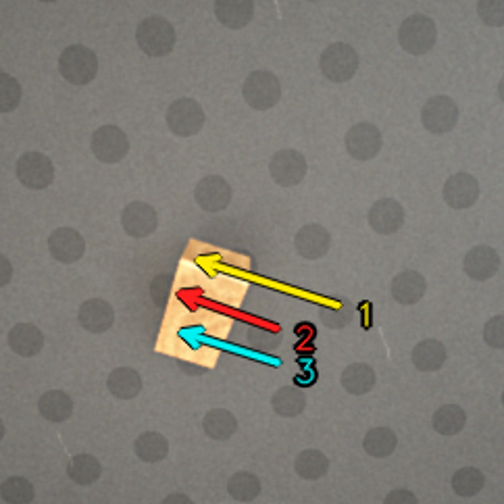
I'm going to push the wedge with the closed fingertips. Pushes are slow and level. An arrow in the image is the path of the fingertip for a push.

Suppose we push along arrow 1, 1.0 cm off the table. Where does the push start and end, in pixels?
From [338, 305] to [199, 260]

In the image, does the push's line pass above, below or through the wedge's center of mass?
Above it

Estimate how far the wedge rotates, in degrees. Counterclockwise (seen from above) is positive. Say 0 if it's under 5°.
57
